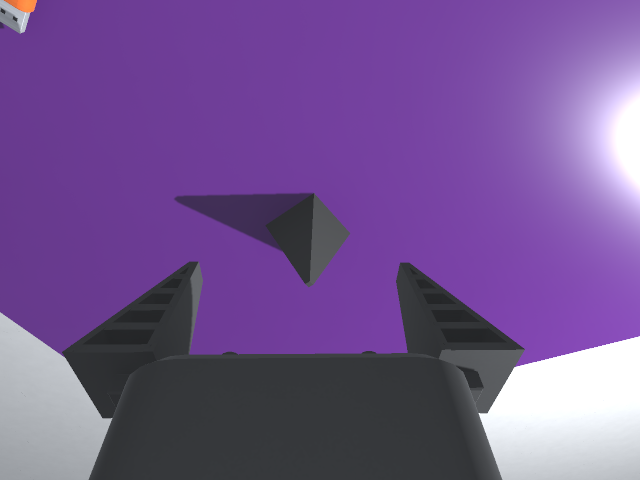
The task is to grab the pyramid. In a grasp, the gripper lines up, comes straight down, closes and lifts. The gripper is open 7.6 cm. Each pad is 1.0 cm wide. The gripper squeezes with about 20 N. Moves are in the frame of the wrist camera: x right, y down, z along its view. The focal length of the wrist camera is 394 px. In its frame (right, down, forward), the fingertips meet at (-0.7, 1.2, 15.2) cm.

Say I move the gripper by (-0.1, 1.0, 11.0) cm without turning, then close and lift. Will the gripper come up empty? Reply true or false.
true

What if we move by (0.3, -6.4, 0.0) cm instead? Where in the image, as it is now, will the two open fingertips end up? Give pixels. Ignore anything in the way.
(208, 102) and (405, 107)

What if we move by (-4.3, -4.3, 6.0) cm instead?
(154, 181) and (296, 183)

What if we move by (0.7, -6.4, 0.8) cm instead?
(223, 109) and (410, 113)

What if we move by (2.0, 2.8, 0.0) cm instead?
(254, 345) and (450, 344)

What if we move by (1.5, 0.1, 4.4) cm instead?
(258, 267) and (409, 267)

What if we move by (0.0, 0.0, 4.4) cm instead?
(227, 264) and (380, 264)

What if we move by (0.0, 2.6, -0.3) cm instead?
(198, 341) and (399, 340)

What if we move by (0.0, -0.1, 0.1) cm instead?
(201, 269) and (397, 269)
